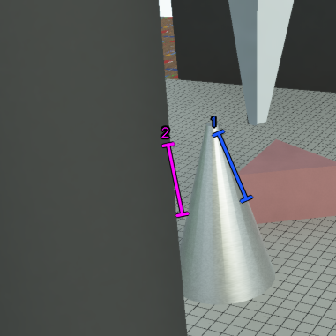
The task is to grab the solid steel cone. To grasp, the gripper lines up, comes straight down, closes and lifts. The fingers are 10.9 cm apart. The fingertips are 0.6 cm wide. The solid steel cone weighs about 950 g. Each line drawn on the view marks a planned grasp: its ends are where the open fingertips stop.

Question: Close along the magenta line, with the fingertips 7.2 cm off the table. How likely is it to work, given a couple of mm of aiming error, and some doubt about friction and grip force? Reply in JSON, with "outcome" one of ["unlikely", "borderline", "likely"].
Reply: {"outcome": "unlikely"}
